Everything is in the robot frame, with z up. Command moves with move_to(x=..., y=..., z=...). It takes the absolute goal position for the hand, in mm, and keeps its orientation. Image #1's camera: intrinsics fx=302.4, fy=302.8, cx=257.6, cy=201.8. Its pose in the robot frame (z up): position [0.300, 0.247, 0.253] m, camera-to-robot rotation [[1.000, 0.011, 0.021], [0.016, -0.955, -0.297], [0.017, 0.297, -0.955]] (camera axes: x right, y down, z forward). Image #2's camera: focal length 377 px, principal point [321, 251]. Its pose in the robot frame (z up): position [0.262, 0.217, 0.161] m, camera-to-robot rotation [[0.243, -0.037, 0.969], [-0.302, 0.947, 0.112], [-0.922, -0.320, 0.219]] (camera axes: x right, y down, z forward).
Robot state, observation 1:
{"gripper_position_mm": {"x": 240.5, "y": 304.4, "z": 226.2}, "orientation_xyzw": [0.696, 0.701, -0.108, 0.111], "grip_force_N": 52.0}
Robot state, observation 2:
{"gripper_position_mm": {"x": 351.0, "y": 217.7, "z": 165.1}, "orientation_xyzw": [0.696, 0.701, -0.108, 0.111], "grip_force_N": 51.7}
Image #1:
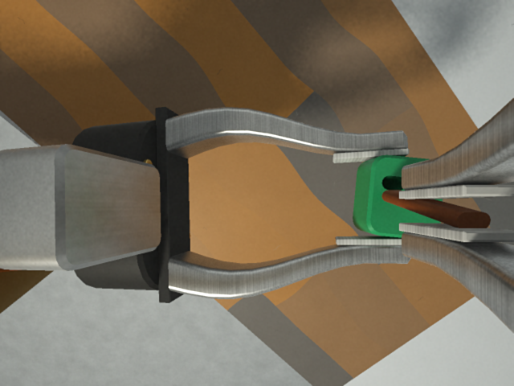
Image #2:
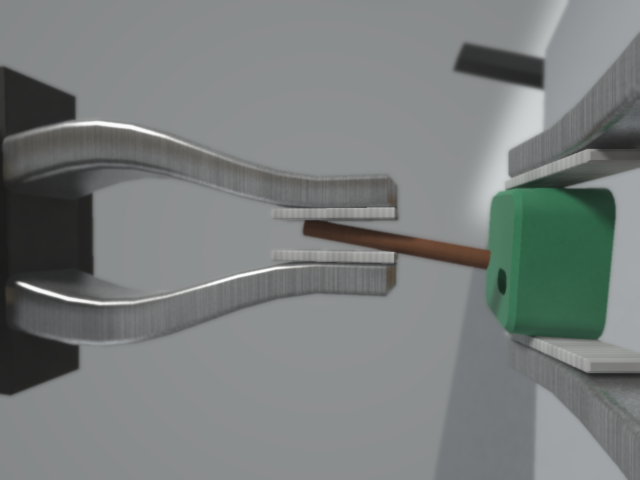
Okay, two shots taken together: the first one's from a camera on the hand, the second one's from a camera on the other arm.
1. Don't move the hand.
move_to(x=351.0, y=217.7, z=165.1)
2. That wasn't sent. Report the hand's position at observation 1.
{"x": 240.5, "y": 304.4, "z": 226.2}
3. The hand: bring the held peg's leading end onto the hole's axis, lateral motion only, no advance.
move_to(x=353.2, y=222.4, z=163.7)
